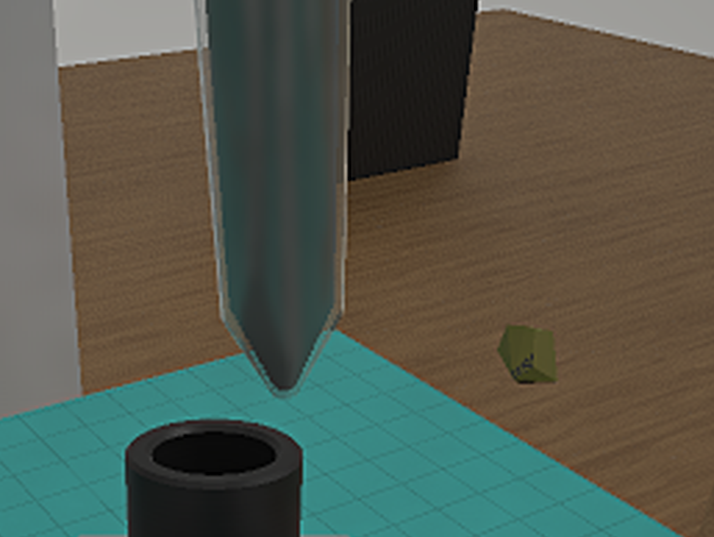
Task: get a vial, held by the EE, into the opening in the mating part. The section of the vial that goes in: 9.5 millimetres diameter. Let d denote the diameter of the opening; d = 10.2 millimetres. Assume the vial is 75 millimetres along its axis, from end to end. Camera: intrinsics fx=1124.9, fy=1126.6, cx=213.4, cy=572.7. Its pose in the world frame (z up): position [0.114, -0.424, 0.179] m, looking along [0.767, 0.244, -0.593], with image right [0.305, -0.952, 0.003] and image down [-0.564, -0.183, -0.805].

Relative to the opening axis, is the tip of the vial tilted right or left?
Right
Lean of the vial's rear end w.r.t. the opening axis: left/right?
Left
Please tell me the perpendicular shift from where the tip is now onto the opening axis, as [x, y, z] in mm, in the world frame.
[-4.9, 4.6, 0.5]
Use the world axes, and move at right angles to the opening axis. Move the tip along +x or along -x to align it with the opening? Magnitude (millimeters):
4.9 mm -x
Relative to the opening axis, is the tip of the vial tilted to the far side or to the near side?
Far side
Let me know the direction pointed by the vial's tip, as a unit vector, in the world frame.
[0.28, 0.01, -0.96]
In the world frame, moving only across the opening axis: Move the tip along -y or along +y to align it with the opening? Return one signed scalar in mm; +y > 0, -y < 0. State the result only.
4.6
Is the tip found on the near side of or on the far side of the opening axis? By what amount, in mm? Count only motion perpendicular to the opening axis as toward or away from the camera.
3.5 mm to the far side
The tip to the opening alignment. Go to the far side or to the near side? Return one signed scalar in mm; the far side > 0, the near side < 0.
-3.5
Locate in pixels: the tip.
[284, 389]
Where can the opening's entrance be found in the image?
[213, 448]
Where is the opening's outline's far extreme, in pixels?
[215, 426]
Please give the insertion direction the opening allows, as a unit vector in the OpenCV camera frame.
[0.00, 0.88, 0.47]
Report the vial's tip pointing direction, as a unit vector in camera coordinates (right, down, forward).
[0.07, 0.62, 0.78]
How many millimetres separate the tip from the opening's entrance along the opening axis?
3.9 mm
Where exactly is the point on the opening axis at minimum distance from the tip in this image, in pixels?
[213, 403]
